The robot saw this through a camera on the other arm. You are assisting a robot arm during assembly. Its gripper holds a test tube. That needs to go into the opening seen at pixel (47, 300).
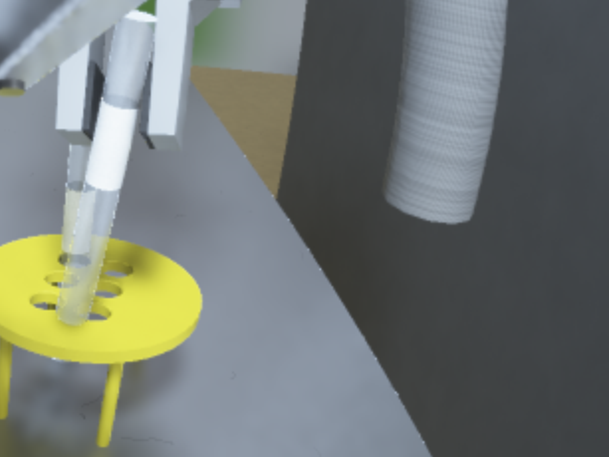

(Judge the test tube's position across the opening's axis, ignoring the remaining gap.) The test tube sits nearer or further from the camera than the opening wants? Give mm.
Nearer, 13.5 mm.

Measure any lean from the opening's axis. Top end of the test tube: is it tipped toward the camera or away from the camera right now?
toward

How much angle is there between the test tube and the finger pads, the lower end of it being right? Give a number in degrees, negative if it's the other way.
-13

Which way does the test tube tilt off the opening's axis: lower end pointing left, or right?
left

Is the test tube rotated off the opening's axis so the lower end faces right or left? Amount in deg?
6 deg left

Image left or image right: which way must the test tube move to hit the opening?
Image left

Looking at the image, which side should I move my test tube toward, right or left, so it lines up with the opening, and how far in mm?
Left, 8.9 mm

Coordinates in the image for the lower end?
[71, 316]

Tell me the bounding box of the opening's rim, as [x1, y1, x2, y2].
[29, 291, 64, 309]

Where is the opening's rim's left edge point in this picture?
[29, 298]

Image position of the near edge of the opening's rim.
[46, 309]

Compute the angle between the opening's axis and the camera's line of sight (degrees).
60

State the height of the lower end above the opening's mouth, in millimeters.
2.7

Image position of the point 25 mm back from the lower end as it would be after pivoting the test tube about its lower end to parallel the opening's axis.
[78, 250]

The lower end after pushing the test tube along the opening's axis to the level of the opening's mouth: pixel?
[70, 322]
